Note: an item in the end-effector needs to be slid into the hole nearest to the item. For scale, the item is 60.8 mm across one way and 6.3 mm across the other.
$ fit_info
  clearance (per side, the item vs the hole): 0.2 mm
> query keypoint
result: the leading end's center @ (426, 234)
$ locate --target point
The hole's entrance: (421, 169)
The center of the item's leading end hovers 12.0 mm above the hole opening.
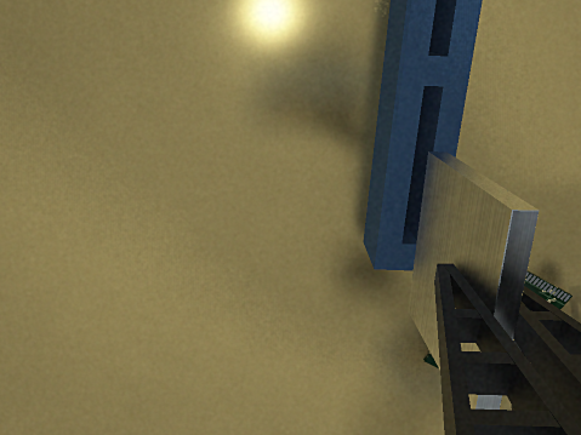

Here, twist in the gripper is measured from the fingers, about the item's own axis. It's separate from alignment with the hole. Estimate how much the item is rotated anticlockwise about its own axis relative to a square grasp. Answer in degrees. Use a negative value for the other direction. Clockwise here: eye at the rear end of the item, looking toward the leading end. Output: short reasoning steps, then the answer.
Across its leading end, its midline runs from (417, 234) to (435, 235)
Square in the fingers, that would run from (417, 234) to (435, 235)
So it's rolled about 0°
Final answer: 0

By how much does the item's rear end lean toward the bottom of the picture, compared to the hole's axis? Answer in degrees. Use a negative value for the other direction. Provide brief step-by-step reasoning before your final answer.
Leading end at (426, 234)
50 mm back along its center line: (503, 327)
If it were straight, that would be at (496, 335)
The difference has a component of 7.9 px toward the top of the picture
At about 3.5 px/mm, that's 7.9 / 3.5 = 2.3 mm
Its rear end leans asin(2.3 / 50) = 3° that way, so its leading end points toward the bottom of the picture
Final answer: -3

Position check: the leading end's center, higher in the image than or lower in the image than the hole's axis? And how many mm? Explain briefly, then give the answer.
Leading end at (426, 234), hole at (421, 169)
Gap along the axis ≈ 12.0 mm
Pushed straight in, it lands at (415, 219)
Its miss has a component of 50.1 px toward the bottom of the picture
Scale that way ≈ 2.5 px/mm
Offset = 50.1 / 2.5 = 20.0 mm
Final answer: lower, 20.0 mm

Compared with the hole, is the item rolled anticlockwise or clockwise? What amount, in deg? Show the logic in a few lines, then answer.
Across its leading end, its midline runs from (417, 234) to (435, 235)
Matched to the hole, that would run from (417, 234) to (435, 235)
So it's rolled about 0°
Final answer: 0°

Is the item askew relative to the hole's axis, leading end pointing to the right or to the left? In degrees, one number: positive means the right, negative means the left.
-2

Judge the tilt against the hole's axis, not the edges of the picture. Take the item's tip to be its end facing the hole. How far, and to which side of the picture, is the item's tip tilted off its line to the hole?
2° to the left

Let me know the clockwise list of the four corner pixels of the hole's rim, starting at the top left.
(424, 85), (443, 86), (418, 244), (401, 243)

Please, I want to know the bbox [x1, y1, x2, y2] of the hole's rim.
[401, 85, 443, 244]

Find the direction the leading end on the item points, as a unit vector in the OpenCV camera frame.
[-0.03, -0.25, 0.97]
